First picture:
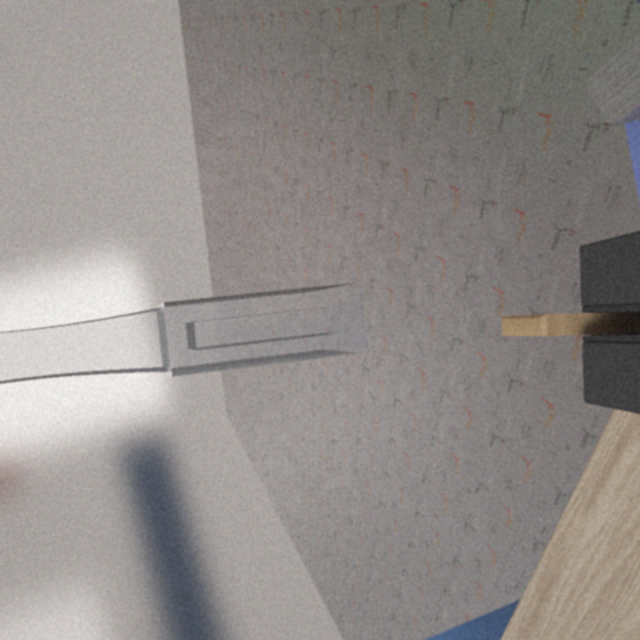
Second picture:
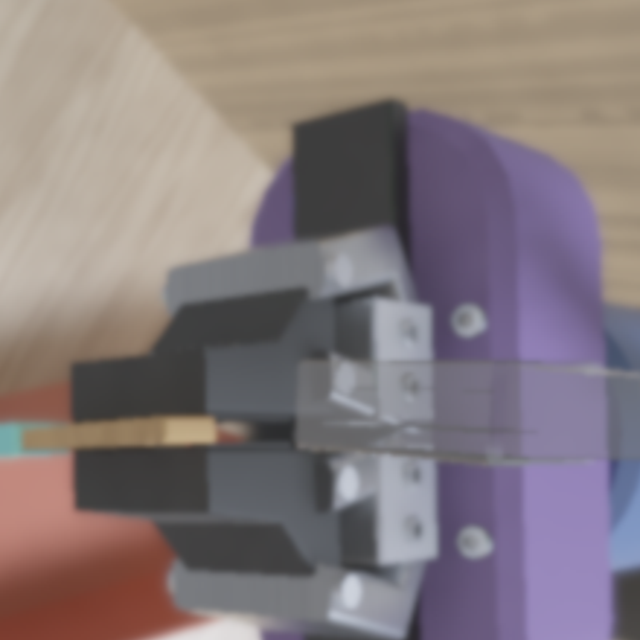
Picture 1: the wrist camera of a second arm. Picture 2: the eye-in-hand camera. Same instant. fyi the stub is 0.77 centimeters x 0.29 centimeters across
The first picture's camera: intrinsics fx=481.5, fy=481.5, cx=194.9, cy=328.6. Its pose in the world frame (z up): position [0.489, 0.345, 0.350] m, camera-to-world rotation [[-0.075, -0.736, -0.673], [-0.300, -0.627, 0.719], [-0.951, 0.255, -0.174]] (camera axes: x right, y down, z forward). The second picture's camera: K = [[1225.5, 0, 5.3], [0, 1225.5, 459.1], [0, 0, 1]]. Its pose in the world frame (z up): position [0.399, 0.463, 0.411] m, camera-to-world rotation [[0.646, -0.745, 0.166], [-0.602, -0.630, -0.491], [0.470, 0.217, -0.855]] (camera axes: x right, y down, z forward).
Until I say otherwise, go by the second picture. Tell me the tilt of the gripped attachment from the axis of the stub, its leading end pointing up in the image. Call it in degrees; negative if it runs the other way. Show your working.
Leading end at [346, 404]
30 mm back along its center line: [613, 416]
If it were straight, that would be at [614, 382]
The difference has a component of 33.5 px down in the image
At about 12.74 px/mm, that's 33.5 / 12.74 = 2.6 mm
Its rear end leans asin(2.6 / 30) = 5° that way, so its leading end points up in the image
Final answer: 5
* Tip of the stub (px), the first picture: [520, 325]
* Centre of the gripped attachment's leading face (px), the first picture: [340, 319]
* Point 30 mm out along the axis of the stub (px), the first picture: [318, 330]
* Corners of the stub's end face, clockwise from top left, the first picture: [501, 319], [540, 317], [541, 332], [502, 332]
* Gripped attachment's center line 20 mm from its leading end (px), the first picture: [192, 335]
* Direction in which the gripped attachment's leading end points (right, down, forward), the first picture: [0.98, -0.11, 0.15]
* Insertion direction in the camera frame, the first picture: [0.99, -0.02, 0.15]
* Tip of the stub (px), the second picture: [190, 429]
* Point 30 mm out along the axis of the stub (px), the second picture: [370, 417]
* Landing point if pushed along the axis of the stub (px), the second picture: [190, 417]
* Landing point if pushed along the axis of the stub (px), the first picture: [519, 315]
